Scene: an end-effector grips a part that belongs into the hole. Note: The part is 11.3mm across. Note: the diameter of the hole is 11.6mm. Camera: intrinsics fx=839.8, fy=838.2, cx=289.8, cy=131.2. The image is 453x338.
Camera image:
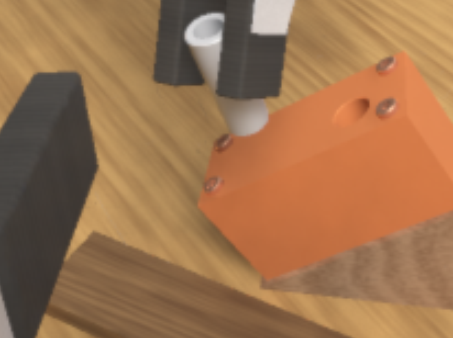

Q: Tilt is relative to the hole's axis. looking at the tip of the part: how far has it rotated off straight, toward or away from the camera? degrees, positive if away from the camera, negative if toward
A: +16°

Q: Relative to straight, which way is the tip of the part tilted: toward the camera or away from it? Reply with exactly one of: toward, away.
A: away

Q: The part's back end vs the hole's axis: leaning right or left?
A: Right

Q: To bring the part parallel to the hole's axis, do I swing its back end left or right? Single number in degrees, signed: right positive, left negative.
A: -13

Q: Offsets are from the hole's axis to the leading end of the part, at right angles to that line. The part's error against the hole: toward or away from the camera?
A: Toward
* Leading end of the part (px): [247, 119]
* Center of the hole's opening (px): [351, 111]
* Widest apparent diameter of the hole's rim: 40 px
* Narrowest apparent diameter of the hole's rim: 20 px
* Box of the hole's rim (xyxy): [334, 97, 368, 126]
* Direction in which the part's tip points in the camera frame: [0.26, 0.67, 0.70]
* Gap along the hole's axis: 28.8 mm
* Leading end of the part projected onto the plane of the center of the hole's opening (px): [308, 193]
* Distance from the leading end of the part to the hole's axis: 31.1 mm
